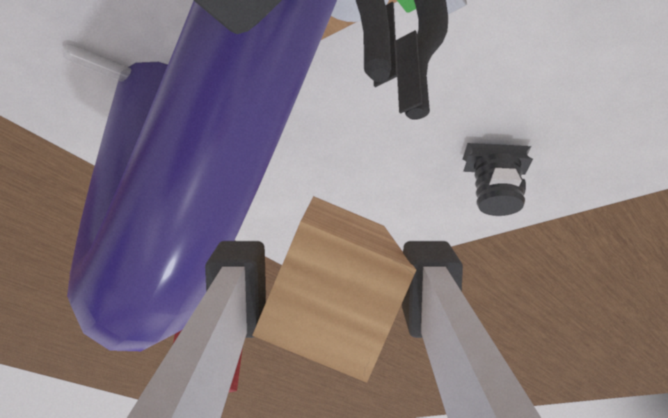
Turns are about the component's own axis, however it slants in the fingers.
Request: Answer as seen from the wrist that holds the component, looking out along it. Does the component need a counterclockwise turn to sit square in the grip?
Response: Yes
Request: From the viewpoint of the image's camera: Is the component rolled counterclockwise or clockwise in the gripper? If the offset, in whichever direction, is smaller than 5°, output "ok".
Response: Clockwise
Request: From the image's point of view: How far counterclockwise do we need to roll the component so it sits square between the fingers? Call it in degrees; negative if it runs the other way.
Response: 23
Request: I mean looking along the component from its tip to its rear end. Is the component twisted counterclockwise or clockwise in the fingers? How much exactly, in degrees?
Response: 23° counterclockwise
